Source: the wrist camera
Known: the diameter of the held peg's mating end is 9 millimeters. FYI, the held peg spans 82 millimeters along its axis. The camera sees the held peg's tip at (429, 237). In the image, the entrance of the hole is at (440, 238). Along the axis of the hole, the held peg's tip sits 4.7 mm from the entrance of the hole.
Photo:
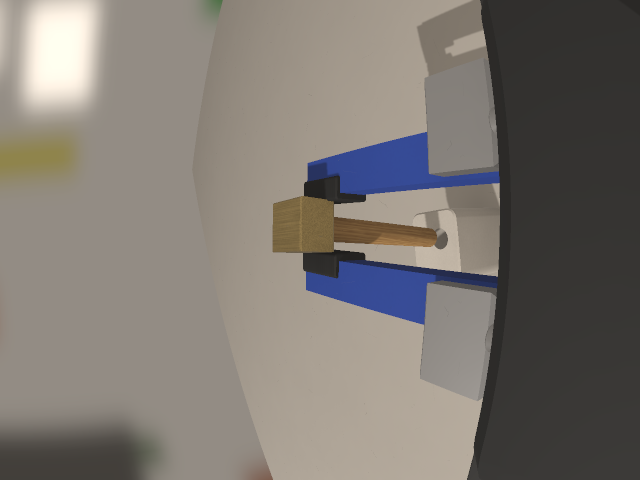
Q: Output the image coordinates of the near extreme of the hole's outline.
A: (447, 238)
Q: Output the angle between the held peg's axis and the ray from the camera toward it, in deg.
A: 33.4
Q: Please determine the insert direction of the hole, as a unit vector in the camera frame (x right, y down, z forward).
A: [0.88, -0.07, 0.47]
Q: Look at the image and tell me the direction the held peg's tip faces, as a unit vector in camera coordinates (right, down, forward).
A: [0.79, 0.05, 0.61]
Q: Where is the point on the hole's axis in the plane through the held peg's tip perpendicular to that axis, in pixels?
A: (433, 239)
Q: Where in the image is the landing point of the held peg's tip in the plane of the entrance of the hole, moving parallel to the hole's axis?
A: (435, 237)
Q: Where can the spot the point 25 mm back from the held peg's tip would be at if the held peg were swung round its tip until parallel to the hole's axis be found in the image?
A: (390, 241)
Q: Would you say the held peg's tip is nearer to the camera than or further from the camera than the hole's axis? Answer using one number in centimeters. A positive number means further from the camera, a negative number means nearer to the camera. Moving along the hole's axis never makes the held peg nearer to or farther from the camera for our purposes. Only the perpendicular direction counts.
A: 0.27
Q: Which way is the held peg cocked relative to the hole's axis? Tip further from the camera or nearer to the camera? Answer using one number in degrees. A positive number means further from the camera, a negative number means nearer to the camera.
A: 10.5
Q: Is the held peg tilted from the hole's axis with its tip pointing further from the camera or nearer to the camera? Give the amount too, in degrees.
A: 10.5° further
